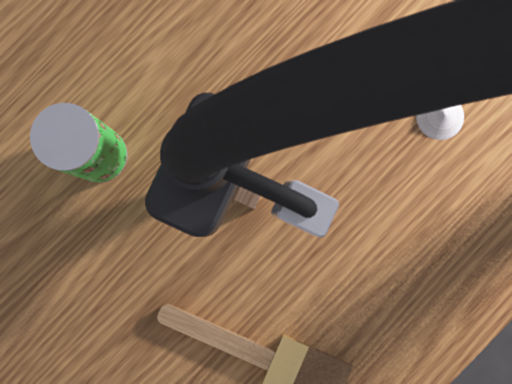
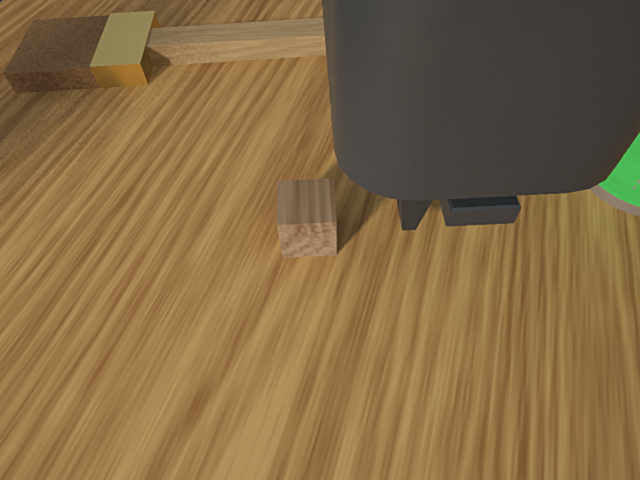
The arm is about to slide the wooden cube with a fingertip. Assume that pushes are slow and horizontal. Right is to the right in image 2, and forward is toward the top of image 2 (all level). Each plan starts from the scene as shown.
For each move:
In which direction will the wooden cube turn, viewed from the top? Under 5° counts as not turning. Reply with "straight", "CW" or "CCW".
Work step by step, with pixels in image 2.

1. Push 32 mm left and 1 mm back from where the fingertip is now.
Center of mass: (307, 218)
Path: (405, 213) to (321, 217)
The line of the push goes through the center of mass.
That leaves almost no lever to turn it.
Answer: straight

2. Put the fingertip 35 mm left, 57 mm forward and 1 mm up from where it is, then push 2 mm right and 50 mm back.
Center of mass: (307, 218)
Path: (314, 117) to (318, 201)
Looking along the push, its line passes 5 mm left of the center of mass.
Pushing on the left turns it clockwise.
Answer: CW
